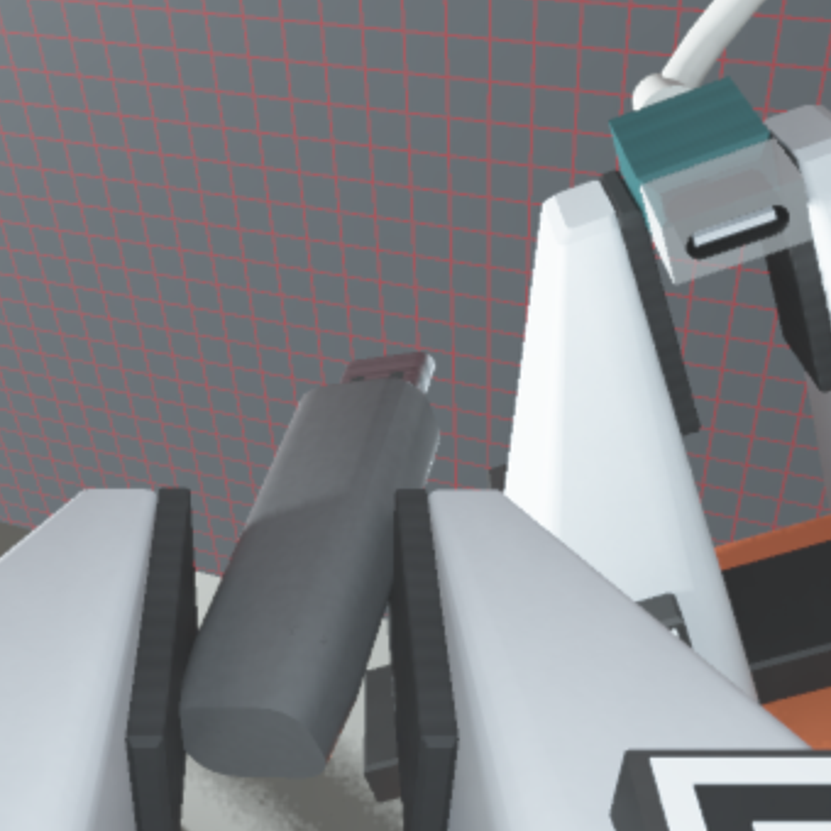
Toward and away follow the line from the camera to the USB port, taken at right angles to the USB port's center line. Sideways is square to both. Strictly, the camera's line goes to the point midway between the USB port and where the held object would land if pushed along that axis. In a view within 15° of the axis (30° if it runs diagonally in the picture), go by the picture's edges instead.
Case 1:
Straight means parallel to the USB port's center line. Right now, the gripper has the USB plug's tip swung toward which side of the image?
Right

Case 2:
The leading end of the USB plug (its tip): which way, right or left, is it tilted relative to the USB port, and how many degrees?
Right, 18°

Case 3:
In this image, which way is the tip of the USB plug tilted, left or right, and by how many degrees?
Right, 18 degrees

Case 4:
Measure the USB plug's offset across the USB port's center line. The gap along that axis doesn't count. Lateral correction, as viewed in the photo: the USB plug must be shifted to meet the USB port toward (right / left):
Right

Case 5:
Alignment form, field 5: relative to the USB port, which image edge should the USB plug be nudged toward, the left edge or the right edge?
Right edge

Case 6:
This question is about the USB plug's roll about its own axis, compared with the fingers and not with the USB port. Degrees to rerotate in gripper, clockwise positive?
+23°

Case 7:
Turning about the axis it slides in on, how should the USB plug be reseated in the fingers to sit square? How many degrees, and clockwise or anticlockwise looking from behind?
23 degrees clockwise

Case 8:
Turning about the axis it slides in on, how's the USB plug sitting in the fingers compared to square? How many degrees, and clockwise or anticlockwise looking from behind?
23 degrees anticlockwise
